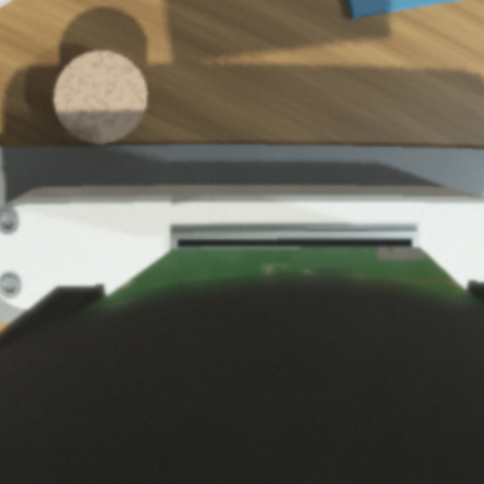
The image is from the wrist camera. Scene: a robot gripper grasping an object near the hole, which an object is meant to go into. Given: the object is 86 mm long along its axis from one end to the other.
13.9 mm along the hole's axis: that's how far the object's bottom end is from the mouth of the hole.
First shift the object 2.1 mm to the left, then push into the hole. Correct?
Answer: No. That move goes the wrong way. Tilt the object's back end 9° to the right, pivoting on its tip. Shift the object 2.1 mm to the right. Then guide it straight in.
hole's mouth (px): (296, 242)
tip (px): (296, 249)
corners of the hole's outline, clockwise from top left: (179, 239), (410, 238), (410, 246), (179, 247)
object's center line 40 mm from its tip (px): (291, 272)
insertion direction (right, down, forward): [-0.14, -0.20, 0.97]
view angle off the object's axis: 6°
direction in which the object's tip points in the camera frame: [0.02, -0.18, 0.98]
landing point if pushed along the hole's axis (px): (287, 241)
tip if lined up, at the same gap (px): (305, 250)
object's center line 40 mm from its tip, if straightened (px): (328, 278)
